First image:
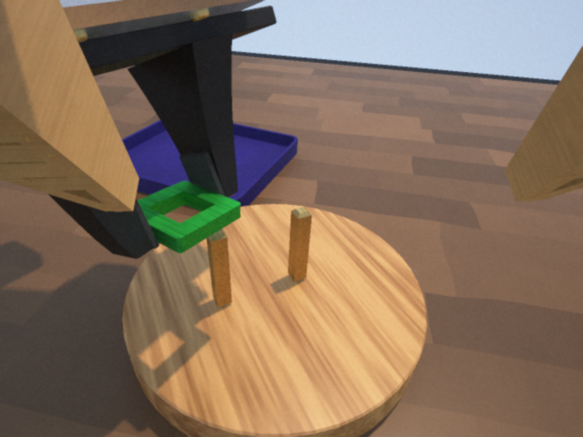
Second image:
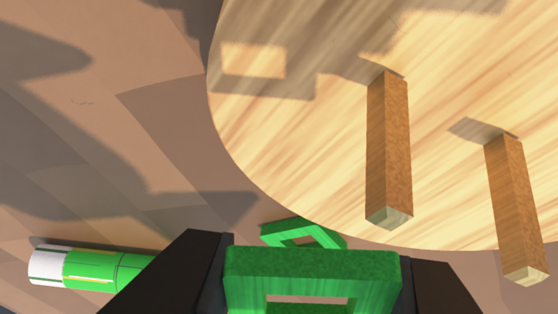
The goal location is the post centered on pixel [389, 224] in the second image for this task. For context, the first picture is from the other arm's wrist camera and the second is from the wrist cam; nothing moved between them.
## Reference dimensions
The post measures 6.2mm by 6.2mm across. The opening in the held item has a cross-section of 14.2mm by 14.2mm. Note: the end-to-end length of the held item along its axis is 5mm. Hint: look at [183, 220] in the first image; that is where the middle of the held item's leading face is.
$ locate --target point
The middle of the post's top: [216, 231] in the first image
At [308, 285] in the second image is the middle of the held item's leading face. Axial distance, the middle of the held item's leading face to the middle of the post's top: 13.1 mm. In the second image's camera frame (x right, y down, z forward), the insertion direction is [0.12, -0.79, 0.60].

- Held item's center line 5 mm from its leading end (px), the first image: [182, 206]
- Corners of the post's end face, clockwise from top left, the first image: [209, 230], [219, 227], [222, 233], [212, 235]
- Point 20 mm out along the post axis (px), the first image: [211, 183]
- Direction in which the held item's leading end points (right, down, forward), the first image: [-0.06, 0.86, 0.52]
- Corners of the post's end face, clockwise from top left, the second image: [375, 225], [387, 217], [403, 224], [390, 231]
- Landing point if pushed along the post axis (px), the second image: [314, 218]
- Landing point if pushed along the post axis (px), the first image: [188, 251]

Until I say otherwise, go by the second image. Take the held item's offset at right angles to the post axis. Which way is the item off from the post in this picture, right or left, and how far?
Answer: Left, 14 mm

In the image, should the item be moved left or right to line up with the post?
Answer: Right

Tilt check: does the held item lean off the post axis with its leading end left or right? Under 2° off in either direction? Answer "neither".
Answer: Left

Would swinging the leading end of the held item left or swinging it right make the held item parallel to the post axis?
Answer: Right

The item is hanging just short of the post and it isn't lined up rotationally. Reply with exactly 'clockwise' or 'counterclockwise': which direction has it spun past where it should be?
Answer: counterclockwise

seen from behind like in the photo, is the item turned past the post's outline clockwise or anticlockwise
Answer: anticlockwise

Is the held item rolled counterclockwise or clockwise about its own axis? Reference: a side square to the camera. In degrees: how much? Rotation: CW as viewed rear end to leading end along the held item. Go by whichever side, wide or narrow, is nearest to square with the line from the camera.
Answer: Clockwise, 3°

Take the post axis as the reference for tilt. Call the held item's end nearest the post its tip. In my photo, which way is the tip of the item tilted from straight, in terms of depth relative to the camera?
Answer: Away from the camera

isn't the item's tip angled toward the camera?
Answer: no
